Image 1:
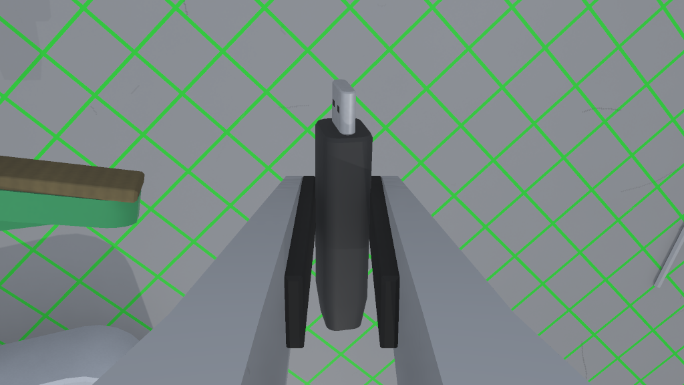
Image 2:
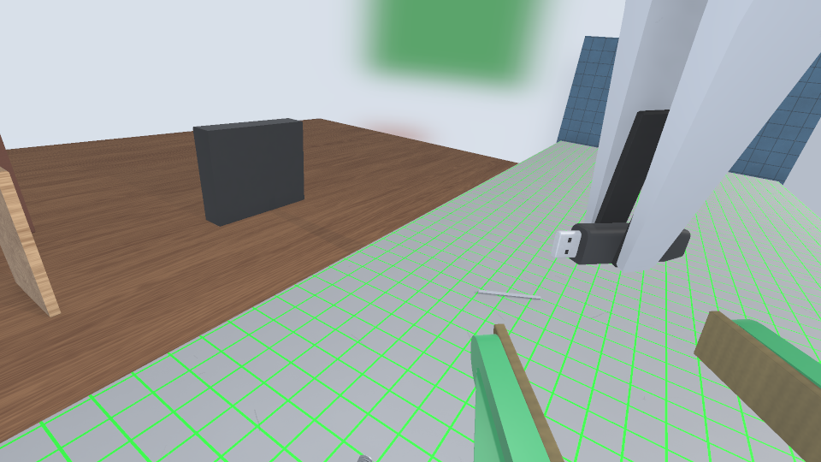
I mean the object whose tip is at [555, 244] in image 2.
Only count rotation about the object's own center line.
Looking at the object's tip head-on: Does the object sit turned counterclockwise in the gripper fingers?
Yes

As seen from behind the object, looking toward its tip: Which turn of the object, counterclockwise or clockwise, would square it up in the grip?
Counterclockwise

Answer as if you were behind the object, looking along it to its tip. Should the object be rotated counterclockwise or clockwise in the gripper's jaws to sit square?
Counterclockwise

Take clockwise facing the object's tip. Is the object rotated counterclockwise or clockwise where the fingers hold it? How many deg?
Counterclockwise, 13°
